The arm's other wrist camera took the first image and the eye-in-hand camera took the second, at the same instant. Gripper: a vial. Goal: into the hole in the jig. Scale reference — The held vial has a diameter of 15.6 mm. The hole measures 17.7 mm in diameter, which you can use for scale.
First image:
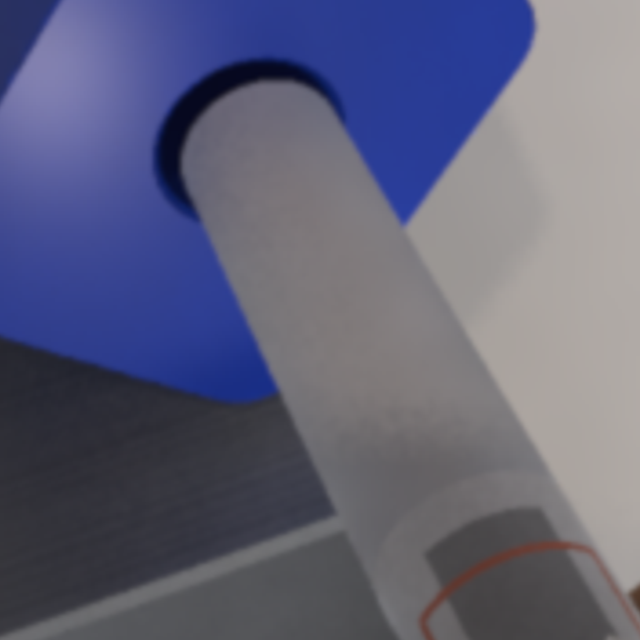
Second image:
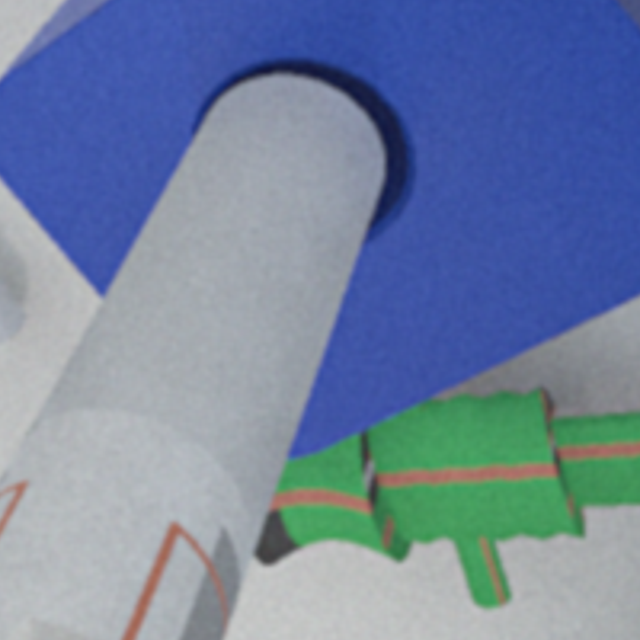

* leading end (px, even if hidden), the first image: (258, 146)
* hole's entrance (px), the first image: (250, 144)
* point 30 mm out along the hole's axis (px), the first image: (353, 343)
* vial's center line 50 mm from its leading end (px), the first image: (452, 511)
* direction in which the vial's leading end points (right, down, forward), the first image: [-0.43, -0.59, 0.68]
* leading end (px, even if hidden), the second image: (292, 152)
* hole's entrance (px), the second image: (300, 157)
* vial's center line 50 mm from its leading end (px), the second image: (143, 478)
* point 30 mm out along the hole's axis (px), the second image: (223, 329)
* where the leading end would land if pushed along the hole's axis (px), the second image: (292, 152)
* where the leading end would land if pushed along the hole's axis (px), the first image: (258, 145)

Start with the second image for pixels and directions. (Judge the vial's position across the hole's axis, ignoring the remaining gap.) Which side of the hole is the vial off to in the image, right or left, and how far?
Left, 1 mm

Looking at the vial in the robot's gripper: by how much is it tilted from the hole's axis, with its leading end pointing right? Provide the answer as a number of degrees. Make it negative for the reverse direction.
0

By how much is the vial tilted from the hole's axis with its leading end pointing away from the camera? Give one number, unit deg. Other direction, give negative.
0

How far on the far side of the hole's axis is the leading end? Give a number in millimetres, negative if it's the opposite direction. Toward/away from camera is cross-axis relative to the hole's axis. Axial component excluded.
0

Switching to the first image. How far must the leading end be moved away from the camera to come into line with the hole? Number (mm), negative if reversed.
-1
